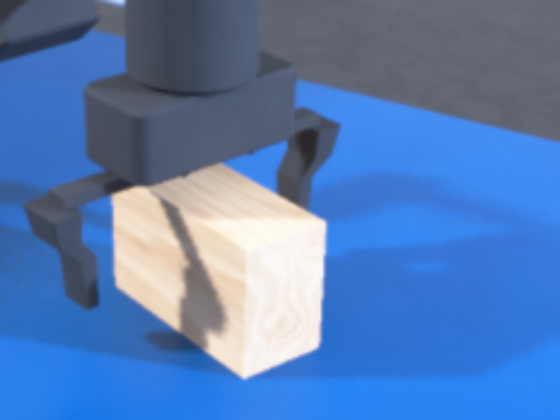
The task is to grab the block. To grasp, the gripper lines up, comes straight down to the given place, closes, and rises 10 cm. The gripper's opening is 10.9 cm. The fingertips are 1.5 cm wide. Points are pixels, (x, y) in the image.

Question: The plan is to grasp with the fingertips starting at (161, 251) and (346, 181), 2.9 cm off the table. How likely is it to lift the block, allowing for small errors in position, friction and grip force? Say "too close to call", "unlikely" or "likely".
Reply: unlikely
